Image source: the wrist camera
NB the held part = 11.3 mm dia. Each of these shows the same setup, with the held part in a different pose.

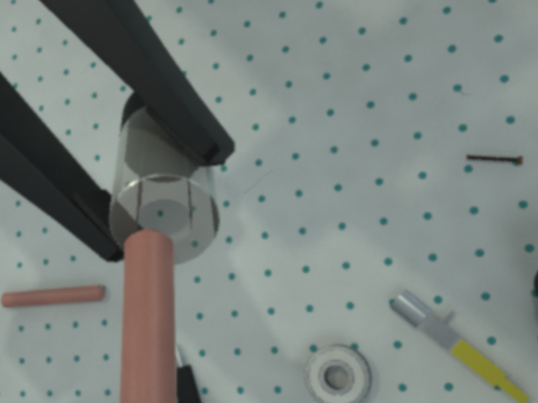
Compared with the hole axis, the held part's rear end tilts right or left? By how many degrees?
1° right

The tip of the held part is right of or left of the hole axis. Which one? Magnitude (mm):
3.4 mm left

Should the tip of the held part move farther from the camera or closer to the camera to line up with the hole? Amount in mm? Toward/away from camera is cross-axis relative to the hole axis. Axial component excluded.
3.2 mm closer

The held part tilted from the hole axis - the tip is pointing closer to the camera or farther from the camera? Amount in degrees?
21° closer

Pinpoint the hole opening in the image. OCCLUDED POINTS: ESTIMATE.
x=164, y=223

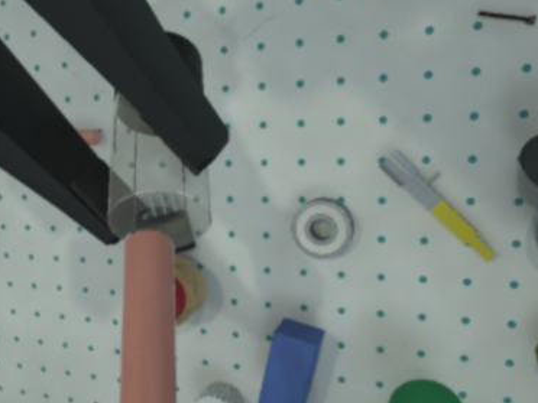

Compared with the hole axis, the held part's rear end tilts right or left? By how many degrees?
0°

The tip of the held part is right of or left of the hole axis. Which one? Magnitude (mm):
2.5 mm left

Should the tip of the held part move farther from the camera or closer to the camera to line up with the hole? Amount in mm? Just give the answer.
5.2 mm farther

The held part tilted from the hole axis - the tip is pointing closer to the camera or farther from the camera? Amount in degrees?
0°

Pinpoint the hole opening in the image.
x=159, y=222

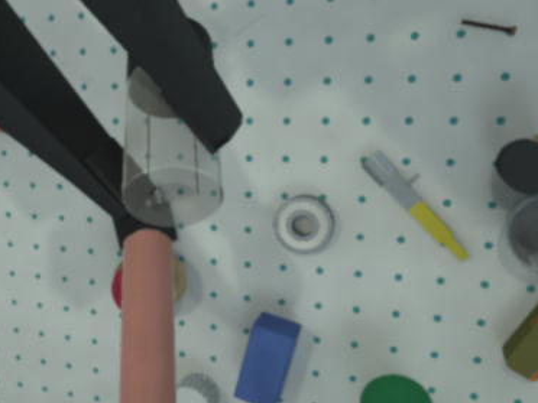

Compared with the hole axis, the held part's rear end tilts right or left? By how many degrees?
0°

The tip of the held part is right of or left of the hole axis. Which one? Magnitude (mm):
6.0 mm left

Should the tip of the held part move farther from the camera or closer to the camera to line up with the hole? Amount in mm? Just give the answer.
5.2 mm farther

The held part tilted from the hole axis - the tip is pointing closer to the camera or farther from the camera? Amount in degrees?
0°

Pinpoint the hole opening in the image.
x=172, y=199

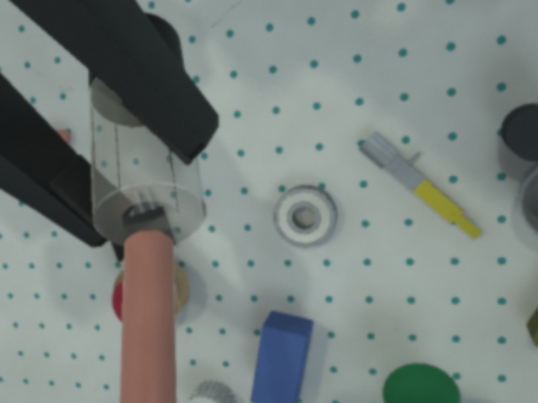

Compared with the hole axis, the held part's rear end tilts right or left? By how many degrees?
5° left

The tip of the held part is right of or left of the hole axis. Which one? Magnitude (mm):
0.6 mm left

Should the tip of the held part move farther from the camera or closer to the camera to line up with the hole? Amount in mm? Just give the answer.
6.5 mm closer

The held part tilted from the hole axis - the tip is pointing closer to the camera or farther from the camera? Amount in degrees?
0°

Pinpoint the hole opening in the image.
x=150, y=218

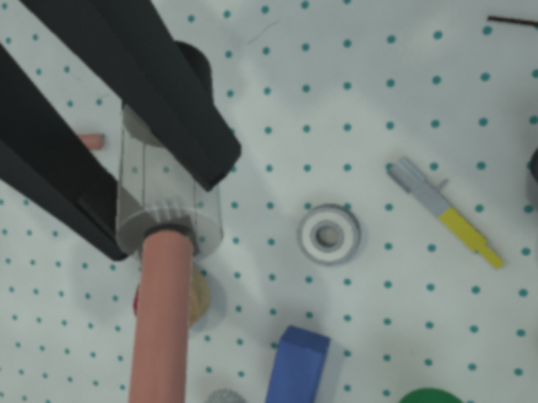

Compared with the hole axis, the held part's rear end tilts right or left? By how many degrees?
4° left

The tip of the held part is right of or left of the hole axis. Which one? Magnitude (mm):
0.2 mm left

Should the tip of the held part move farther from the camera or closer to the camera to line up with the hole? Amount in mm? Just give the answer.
3.2 mm farther

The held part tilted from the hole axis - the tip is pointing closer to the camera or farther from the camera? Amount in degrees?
0°

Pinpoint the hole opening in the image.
x=169, y=239

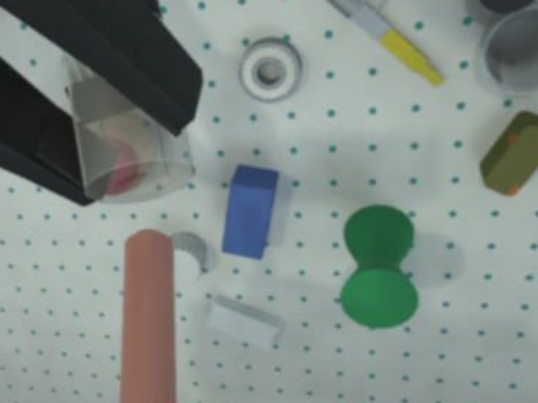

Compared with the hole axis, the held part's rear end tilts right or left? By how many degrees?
9° left

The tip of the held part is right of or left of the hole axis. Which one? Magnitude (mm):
0.4 mm left

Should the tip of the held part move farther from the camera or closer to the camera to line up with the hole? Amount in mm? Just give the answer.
6.2 mm closer

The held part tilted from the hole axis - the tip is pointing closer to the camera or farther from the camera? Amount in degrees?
18° farther

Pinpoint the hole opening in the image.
x=140, y=184

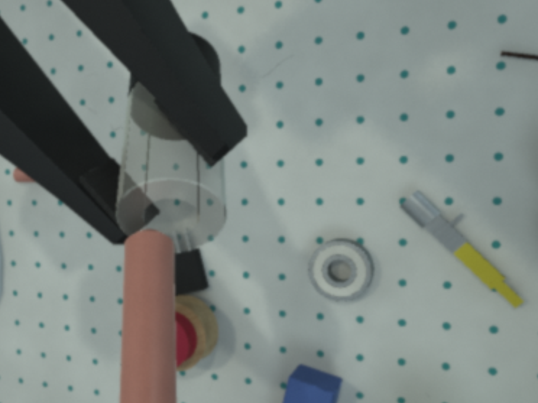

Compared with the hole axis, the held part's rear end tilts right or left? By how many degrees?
2° right

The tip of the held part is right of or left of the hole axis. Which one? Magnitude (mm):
4.8 mm left

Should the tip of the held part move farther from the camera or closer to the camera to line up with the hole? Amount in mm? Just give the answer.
3.9 mm closer

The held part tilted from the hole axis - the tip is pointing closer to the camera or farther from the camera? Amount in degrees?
5° closer

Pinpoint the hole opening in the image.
x=171, y=217

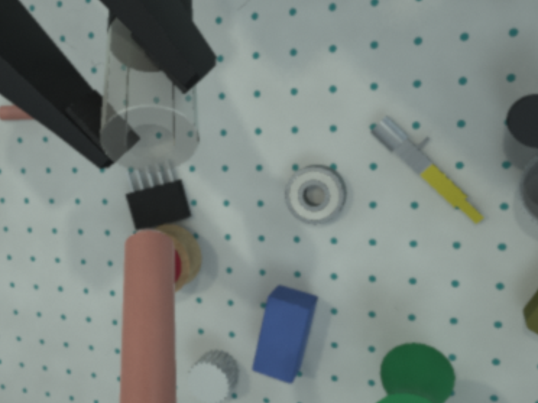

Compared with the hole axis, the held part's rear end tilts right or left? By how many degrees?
0°

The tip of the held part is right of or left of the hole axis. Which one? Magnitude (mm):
0.0 mm

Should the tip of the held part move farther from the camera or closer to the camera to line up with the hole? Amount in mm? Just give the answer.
0.0 mm

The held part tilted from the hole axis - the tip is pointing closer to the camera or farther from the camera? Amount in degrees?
0°

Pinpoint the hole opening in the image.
x=149, y=141
